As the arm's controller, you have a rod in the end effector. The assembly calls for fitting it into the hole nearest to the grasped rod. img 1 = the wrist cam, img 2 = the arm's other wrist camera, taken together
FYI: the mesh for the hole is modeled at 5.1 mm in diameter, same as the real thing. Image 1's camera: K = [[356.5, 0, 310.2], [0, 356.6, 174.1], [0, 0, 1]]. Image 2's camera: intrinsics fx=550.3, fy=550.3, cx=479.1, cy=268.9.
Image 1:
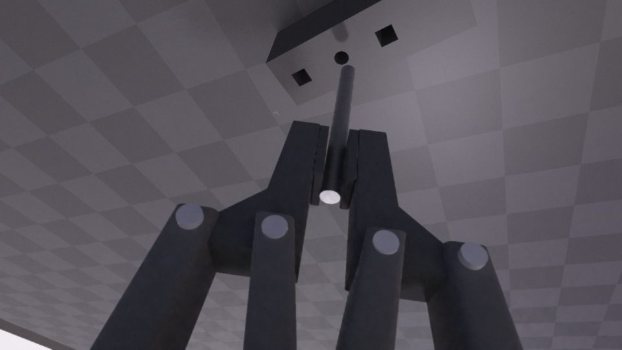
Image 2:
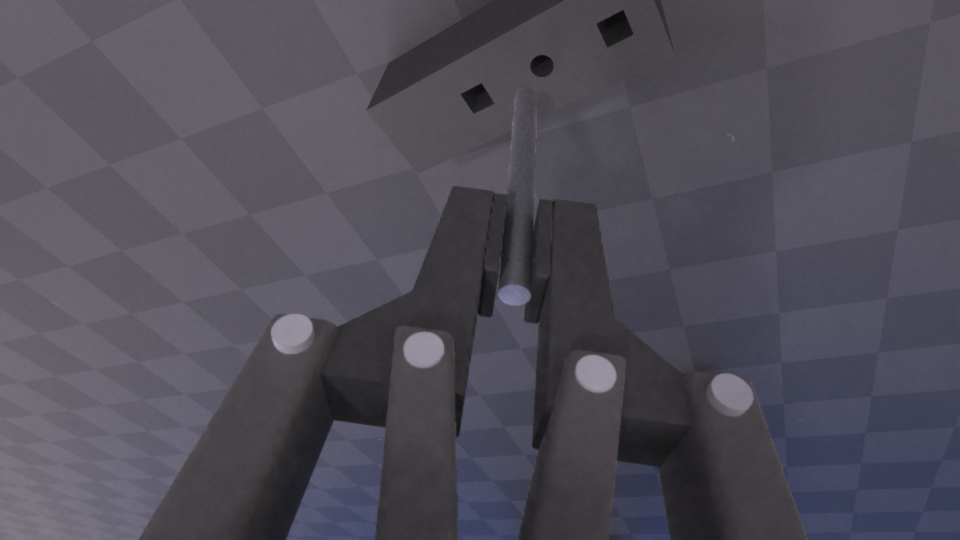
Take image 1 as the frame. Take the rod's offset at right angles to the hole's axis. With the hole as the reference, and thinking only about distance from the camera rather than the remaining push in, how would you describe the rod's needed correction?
Further from the camera

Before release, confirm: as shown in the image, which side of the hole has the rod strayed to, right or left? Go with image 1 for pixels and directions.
Right

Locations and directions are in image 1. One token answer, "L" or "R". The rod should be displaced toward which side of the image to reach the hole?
L

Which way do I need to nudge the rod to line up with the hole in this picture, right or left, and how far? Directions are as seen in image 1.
Left, 2.6 mm

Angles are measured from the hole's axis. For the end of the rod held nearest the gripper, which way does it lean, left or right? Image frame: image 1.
left
